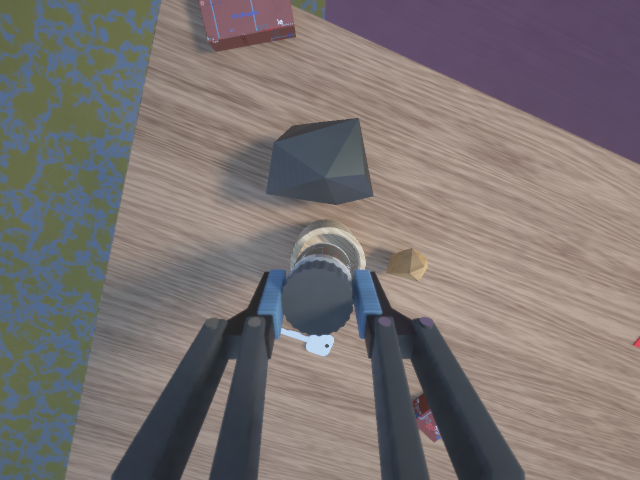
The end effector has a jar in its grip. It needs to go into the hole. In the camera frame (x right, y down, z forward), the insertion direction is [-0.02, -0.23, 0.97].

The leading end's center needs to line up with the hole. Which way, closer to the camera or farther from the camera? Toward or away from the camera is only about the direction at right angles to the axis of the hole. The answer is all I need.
farther

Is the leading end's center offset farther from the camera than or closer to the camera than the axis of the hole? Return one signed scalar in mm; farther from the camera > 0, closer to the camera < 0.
-2.7

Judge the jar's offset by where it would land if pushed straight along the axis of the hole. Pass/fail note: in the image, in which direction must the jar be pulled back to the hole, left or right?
Right

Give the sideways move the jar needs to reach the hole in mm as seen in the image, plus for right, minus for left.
+3.0 mm

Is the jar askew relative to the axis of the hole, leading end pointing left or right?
right
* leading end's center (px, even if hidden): (323, 268)
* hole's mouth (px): (327, 264)
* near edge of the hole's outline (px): (325, 234)
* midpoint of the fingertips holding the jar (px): (319, 281)
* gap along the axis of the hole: 14.8 mm
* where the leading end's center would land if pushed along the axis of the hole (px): (323, 261)
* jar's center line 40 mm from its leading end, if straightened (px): (325, 295)
